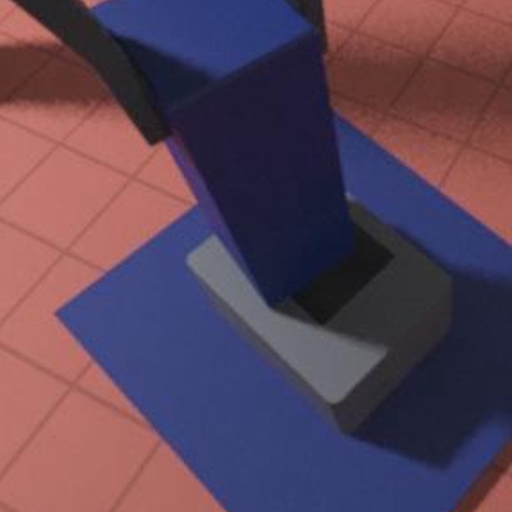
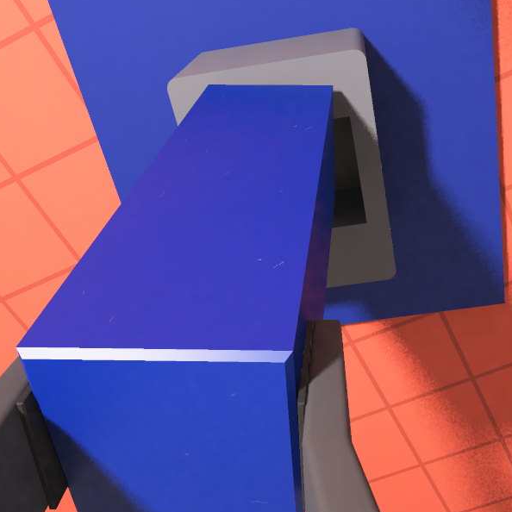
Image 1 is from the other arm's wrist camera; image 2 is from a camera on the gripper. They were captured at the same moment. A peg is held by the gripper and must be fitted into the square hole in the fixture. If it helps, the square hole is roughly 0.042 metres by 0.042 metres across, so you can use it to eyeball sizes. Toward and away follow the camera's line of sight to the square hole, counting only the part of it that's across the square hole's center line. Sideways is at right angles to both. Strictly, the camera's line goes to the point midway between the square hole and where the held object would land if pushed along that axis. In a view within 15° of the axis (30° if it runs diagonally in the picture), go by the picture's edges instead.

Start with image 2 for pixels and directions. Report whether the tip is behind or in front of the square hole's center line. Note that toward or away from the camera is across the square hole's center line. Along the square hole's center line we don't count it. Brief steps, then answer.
Image 2: tip at (275, 142), square hole at (302, 180)
Image 1: tip at (286, 244), square hole at (324, 259)
Let g be the gap along the axis, d the offset away from image 2's camera, and s the offset to the right in image 2
s ≈ -12.6 mm
In image 2 it looks -11.5 mm out along the axis: 0.38 g + 0.92 d + 0.07 s = -11.5
In image 1 it looks 10.7 mm out along the axis: 0.48 g - 0.87 d + 0.08 s = 10.7
Solving: g = 2.0 mm, d = -12.4 mm
Answer: In front

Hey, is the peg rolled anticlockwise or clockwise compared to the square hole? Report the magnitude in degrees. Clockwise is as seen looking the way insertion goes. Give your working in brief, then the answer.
Across its tip, its midline runs from (219, 141) to (330, 142)
Matched to the square hole, that would run from (221, 149) to (329, 134)
So it's rolled about 9° clockwise
Answer: Clockwise, 9°

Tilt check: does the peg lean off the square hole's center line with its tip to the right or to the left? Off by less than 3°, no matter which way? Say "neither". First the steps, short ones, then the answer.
Tip at (275, 142)
50 mm back along its center line: (252, 209)
If it were straight, that would be at (255, 199)
The difference has a component of 1.0 px to the left
At about 3.61 px/mm, that's 1.0 / 3.61 = 0.3 mm
Its back end leans asin(0.3 / 50) = 0° that way
Answer: neither

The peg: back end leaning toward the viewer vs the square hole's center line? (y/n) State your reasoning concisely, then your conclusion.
If it were straight, the peg would be seen about 20° from end-on
It's seen about 24° from end-on
Its back end leans 24 - 20 = 4° away from the viewer, so its tip points toward the viewer
Answer: No
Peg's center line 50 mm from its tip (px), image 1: (263, 183)
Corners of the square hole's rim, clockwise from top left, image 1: (252, 262), (327, 199), (396, 256), (321, 327)
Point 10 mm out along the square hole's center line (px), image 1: (321, 248)
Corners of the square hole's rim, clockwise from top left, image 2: (232, 134), (349, 116), (366, 223), (258, 238)
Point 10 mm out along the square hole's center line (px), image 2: (300, 191)
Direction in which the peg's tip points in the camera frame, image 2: [0.02, -0.51, 0.86]
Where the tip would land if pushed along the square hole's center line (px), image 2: (275, 140)
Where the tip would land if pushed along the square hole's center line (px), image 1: (286, 246)
